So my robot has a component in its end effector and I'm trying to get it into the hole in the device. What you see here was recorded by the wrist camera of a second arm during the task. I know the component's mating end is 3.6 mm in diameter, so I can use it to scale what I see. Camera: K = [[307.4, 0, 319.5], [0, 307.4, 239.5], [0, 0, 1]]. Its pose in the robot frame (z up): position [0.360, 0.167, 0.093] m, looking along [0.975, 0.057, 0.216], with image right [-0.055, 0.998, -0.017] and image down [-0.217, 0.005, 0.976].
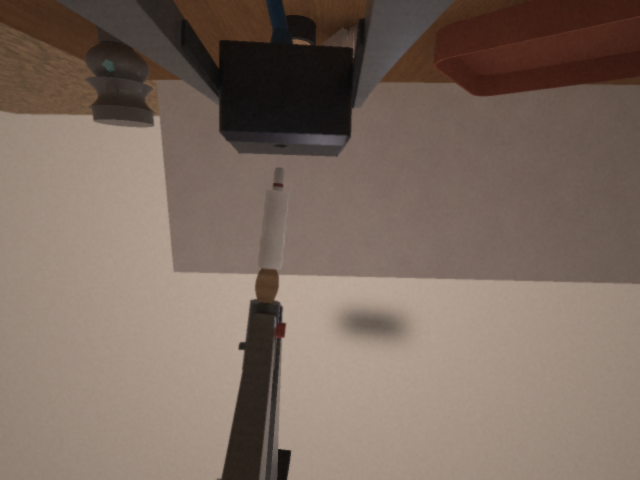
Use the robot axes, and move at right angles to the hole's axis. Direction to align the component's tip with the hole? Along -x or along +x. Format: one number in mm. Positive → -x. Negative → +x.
+8.1
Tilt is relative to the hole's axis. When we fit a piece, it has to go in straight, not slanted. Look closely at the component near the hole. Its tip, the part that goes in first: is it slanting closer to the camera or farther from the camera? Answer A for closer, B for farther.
B
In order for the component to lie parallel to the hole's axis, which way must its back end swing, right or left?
right
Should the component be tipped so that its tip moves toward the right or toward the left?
Its tip should move toward the left.
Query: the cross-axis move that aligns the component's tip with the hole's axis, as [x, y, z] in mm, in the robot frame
[-8.1, 0.7, -1.1]
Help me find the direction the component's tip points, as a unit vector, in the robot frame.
[0.23, 0.10, -0.97]
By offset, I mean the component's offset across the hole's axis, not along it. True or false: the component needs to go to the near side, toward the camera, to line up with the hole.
True
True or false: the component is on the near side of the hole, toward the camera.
False
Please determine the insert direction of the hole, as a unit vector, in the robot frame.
[0.14, 0.01, -0.99]
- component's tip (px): (279,168)
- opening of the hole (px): (280,145)
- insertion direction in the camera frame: [0.02, -1.00, -0.08]
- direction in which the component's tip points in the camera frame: [0.10, -0.99, 0.02]
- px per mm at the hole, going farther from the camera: 0.7
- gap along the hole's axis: 5.9 mm
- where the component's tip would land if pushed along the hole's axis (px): (280,151)
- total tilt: 7°
